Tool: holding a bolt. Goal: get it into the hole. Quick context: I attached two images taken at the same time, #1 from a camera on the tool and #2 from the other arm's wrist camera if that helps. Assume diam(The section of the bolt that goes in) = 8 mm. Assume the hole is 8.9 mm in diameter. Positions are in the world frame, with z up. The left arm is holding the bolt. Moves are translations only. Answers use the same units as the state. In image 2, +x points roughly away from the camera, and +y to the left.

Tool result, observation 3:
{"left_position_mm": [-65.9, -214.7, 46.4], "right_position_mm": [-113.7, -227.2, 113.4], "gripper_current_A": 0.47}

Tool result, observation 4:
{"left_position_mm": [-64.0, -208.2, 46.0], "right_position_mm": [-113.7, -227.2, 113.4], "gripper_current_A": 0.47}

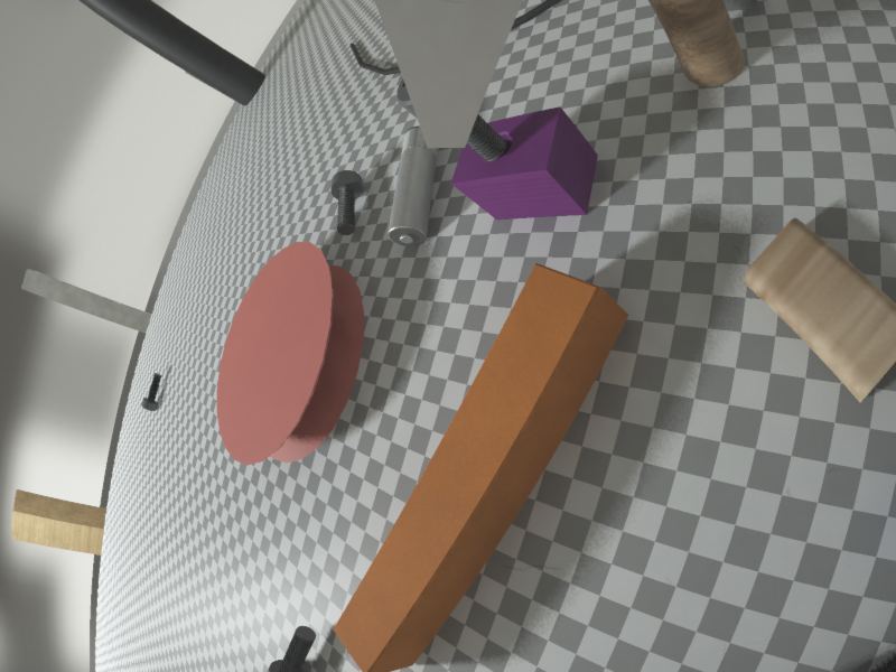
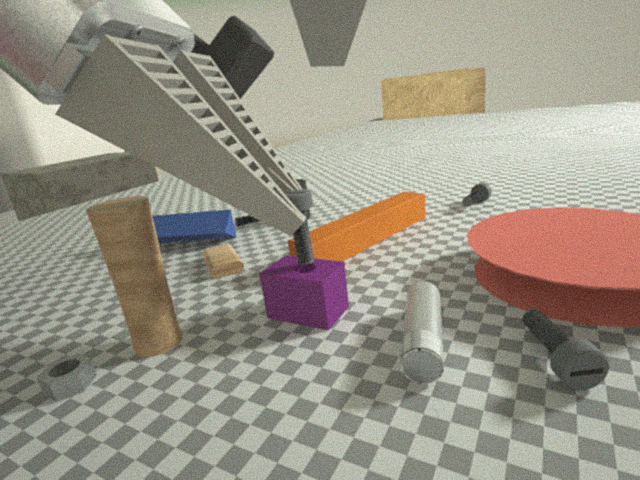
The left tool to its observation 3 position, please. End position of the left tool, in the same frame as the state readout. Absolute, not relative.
[-65.9, -214.7, 46.4]
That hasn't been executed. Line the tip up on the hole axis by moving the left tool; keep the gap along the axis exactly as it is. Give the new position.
[-67.1, -207.7, 46.0]
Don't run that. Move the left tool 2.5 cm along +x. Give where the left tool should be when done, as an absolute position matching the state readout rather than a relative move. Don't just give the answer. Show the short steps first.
Now at [-64.0, -208.2, 46.0]
Move by [25.0, 0.0, 0.0]
x: -64.0 + 25.0 = -39.0
y: -208.2 + 0.0 = -208.2
z: 46.0 + 0.0 = 46.0
=> [-39.0, -208.2, 46.0]
